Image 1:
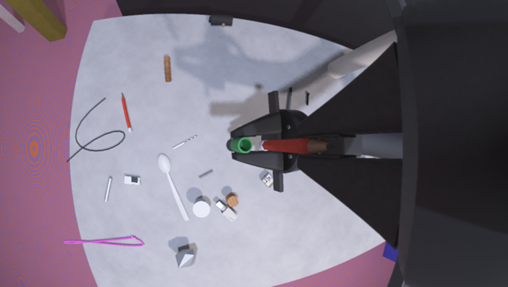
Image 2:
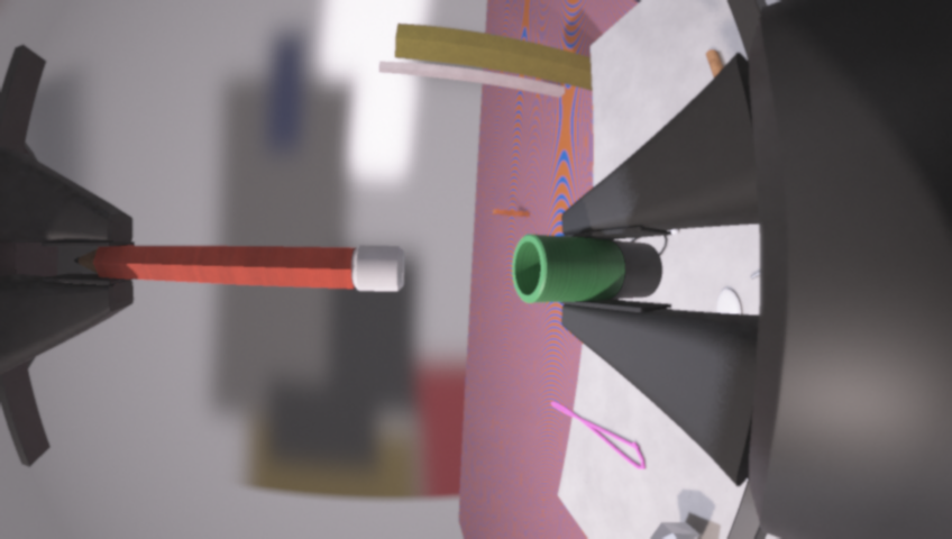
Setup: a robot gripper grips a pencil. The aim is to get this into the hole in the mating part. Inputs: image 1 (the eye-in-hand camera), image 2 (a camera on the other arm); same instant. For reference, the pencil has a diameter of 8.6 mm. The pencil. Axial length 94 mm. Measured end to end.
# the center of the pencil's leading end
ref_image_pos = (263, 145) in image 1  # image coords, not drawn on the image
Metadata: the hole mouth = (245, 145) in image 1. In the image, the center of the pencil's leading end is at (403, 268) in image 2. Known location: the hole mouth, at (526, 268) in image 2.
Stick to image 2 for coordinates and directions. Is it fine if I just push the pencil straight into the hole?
Not yet. Tilt the pencil's back end 11° closer to the camera, pivoting on its leading end. Move the pencil 4 mm farther from the camera. Then slide it straight in.
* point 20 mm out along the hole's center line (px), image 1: (254, 145)
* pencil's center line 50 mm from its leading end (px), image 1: (287, 145)
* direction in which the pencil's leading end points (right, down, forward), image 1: [-0.25, 0.00, 0.97]
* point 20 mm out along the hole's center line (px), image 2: (441, 267)
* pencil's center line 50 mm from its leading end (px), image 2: (182, 263)
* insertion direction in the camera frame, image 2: [0.94, 0.01, 0.35]
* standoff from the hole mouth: 29 mm
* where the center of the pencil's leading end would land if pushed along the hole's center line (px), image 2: (535, 270)
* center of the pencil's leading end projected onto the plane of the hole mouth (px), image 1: (249, 145)
